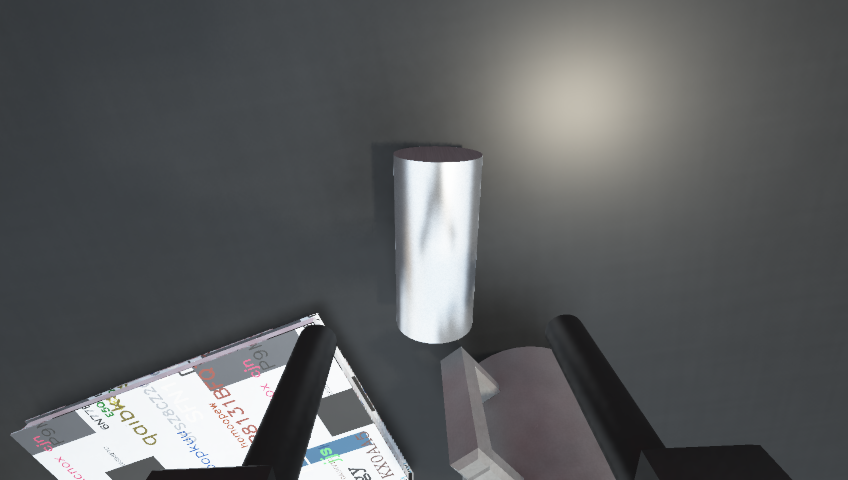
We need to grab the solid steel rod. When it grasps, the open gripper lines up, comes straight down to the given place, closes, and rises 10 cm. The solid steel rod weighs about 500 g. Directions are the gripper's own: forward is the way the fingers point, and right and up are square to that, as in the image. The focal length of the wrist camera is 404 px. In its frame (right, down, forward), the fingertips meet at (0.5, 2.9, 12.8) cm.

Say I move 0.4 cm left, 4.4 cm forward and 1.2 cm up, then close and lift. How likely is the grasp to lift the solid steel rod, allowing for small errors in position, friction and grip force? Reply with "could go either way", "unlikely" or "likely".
could go either way

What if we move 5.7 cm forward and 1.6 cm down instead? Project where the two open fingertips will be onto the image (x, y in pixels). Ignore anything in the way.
(363, 290) and (504, 285)

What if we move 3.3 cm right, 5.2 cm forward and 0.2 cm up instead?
(434, 257) and (583, 251)

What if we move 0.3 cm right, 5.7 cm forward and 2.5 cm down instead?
(372, 307) and (510, 302)
